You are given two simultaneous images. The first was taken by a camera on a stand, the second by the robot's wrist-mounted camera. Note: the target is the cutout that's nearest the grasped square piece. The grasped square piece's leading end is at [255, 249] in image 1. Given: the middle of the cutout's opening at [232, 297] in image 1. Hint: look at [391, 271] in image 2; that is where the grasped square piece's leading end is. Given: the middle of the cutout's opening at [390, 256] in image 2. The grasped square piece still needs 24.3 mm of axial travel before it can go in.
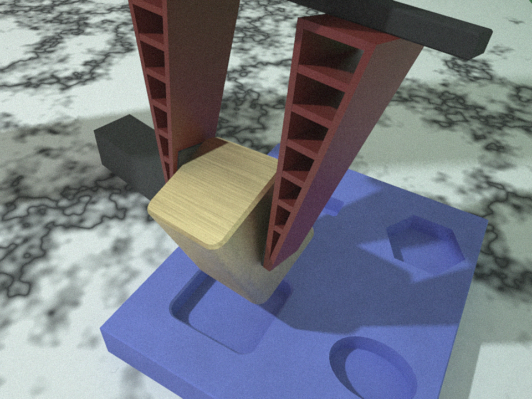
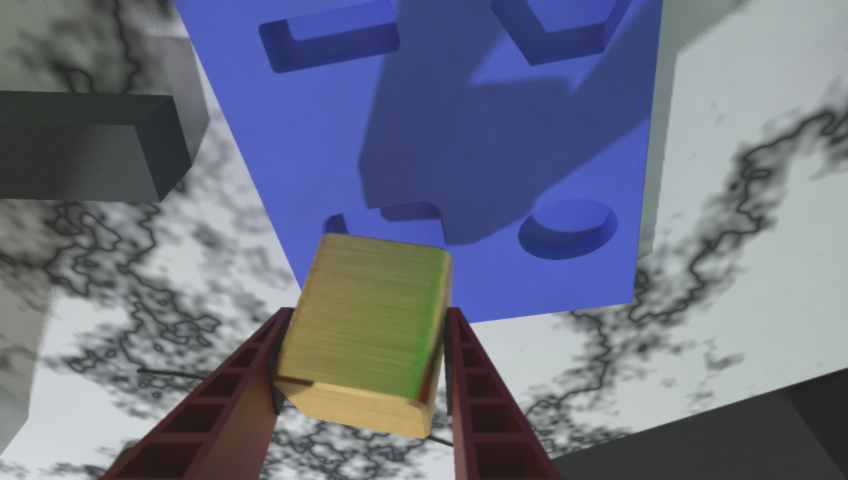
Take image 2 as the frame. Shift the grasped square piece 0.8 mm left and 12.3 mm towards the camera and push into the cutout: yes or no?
No. That move goes the wrong way. Swing the grasped square piece's back end 8 degrees right and 22 degrees towards the camera, pivoting on its leading end. Turn it 10 degrees counterclockwise, as seen from its back end. Shift the grasped square piece 0.8 mm left and 12.3 mm away from the camera. Then guide it straight in.

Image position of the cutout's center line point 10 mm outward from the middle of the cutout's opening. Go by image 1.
[232, 283]

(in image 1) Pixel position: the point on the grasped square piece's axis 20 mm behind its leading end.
[238, 224]

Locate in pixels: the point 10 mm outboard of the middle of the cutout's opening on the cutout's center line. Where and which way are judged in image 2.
[389, 272]

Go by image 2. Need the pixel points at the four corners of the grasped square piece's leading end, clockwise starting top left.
[323, 231], [449, 248], [448, 306], [345, 290]

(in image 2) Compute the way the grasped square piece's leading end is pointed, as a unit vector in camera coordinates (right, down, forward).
[0.18, -0.82, 0.54]

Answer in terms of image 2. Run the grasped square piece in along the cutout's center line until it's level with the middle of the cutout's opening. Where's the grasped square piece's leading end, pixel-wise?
[395, 230]

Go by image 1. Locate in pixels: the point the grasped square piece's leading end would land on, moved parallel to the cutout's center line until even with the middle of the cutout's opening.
[253, 283]

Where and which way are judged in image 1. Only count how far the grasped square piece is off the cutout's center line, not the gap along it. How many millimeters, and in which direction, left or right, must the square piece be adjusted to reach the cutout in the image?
9.5 mm, left

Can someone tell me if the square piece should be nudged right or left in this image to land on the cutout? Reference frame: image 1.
It should be nudged left.

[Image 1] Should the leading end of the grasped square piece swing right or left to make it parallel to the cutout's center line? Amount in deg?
22 degrees left

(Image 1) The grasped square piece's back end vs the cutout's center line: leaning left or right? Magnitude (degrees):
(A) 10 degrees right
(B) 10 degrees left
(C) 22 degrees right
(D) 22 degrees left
D
